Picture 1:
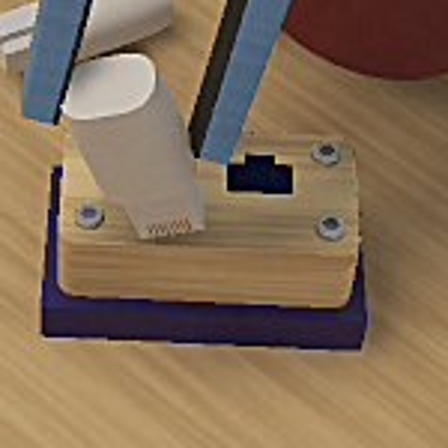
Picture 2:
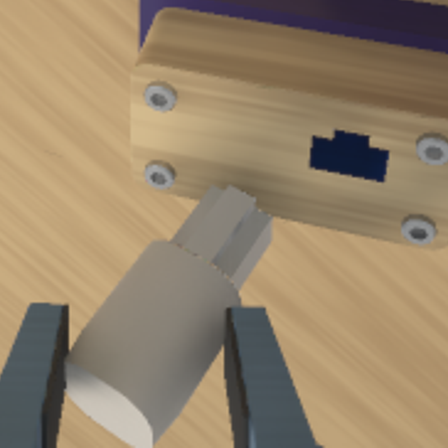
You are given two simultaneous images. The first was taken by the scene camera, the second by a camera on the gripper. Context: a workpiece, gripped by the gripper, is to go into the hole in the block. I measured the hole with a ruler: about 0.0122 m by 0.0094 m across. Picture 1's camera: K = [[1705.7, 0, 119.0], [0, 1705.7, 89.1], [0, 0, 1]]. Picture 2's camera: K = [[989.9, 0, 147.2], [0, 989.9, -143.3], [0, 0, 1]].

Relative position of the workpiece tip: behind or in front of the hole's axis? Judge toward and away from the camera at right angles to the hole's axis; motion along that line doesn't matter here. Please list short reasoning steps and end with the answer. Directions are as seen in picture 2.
Picture 2: tip at (242, 212), hole at (348, 159)
Picture 1: tip at (173, 219), hole at (259, 178)
Let g be the gap along the axis, d the offset away from picture 2's camera, and s the offset to the right in picture 2
s ≈ -15.2 mm
In picture 2 it looks 11.8 mm out along the axis: 0.7 g + 0.71 d + 0.05 s = 11.8
In picture 1 it looks -9.4 mm out along the axis: 0.66 g - 0.75 d + 0.04 s = -9.4
Solving: g = 3.2 mm, d = 14.5 mm
Answer: behind
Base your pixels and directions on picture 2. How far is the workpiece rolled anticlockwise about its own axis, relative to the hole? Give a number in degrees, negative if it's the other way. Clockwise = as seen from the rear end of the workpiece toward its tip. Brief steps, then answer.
Across its tip, its midline runs from (212, 196) to (272, 228)
Matched to the hole, that would run from (212, 196) to (272, 228)
So it's rolled about 0°
Answer: 0
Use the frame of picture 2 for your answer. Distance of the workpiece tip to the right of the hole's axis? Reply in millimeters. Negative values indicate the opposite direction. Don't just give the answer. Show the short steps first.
Tip at (242, 212), hole at (348, 159)
Gap along the axis ≈ 3.2 mm
Pushed straight in, it lands at (245, 197)
Its miss has a component of 93.6 px to the left
Scale that way ≈ 6.15 px/mm
Offset = 93.6 / 6.15 = 15.2 mm
Answer: -15.2
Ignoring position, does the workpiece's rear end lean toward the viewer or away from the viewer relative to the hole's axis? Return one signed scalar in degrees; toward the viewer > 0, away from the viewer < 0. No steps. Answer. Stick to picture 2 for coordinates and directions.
-6
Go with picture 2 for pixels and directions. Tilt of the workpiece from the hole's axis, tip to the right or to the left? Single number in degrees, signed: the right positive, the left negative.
19
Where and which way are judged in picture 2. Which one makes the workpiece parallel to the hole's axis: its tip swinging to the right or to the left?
left
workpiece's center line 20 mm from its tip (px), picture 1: (140, 154)
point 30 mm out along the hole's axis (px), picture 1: (275, 65)
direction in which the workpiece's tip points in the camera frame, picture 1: [0.30, 0.61, 0.73]
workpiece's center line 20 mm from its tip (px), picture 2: (178, 303)
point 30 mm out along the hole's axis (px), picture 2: (327, 318)
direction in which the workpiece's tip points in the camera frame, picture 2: [0.56, -0.46, 0.69]
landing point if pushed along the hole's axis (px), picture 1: (172, 230)
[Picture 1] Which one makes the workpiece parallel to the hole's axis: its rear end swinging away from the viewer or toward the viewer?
away
